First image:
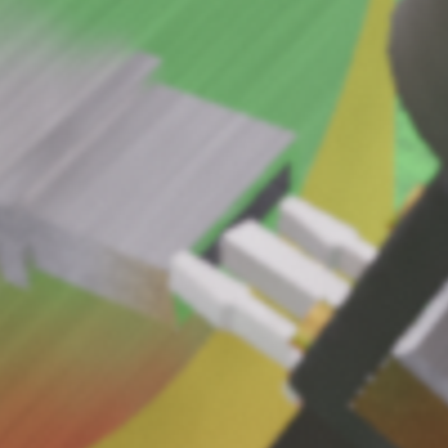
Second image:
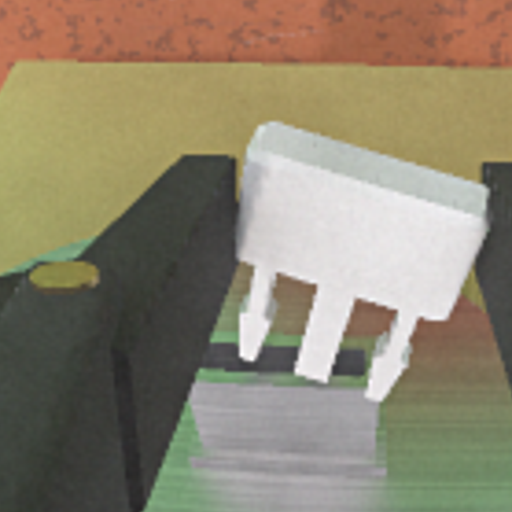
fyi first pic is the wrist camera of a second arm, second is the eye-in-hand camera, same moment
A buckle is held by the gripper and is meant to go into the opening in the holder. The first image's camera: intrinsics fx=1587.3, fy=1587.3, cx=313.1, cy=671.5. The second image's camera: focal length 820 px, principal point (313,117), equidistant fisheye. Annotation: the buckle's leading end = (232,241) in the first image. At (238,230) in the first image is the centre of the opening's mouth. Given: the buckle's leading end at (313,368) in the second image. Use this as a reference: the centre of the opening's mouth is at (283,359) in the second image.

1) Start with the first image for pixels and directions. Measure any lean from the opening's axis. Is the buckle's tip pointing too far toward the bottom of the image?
No
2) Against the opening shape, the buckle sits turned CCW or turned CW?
CW
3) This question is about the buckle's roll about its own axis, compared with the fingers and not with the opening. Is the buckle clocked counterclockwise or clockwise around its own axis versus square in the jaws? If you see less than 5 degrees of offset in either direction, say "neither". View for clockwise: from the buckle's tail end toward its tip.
Clockwise
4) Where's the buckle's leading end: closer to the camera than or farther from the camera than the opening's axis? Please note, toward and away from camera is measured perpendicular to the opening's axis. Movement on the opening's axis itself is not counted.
Closer
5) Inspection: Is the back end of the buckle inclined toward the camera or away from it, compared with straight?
The back end is inclined 5° toward the camera.
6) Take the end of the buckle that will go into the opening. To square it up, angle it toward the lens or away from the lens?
Toward the lens
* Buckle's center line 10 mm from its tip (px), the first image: (295,283)
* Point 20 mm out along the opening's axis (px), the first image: (383,287)
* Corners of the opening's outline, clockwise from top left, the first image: (290,157), (292,189), (185,305), (181,274)
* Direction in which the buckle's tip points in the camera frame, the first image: [-0.73, -0.57, 0.37]
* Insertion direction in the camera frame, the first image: [-0.85, -0.42, 0.33]
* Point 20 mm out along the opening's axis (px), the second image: (275,272)
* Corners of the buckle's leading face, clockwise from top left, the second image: (247,334), (387,378), (381,402), (238,356)
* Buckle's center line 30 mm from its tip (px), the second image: (359,217)
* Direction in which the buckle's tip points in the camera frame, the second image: [-0.17, 0.77, 0.62]
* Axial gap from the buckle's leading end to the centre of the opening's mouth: 2 mm
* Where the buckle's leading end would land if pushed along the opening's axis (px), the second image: (313,377)
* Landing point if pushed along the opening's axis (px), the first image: (215,234)
